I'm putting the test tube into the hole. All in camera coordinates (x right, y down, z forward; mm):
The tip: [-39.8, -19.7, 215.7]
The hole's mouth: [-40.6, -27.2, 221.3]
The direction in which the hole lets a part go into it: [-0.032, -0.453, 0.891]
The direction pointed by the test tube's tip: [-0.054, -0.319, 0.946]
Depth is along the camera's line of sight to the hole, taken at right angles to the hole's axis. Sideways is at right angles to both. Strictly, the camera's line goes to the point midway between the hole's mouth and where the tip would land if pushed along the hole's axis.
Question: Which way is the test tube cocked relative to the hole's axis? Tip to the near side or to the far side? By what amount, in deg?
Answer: Far side, 8.1°

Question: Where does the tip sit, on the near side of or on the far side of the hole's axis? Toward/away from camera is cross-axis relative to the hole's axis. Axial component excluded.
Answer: Far side

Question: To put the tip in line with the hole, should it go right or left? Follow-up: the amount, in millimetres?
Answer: Left, 2.1 mm
